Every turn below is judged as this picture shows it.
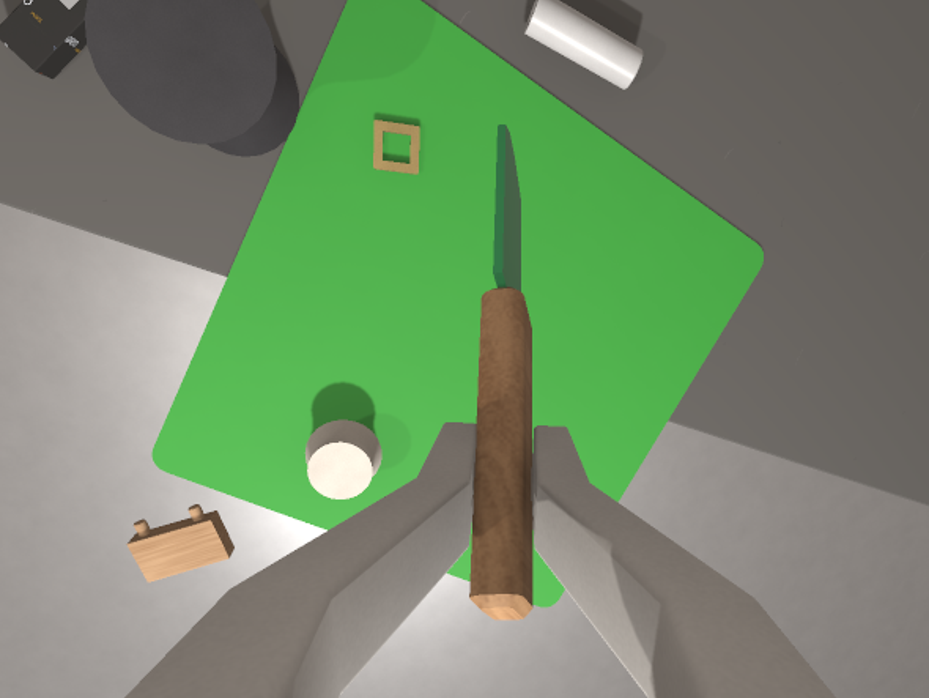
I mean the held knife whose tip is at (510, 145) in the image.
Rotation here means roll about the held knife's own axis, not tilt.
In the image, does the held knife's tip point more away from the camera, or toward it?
Away
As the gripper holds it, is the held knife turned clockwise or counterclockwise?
Counterclockwise
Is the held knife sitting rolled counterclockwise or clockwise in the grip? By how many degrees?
11° counterclockwise
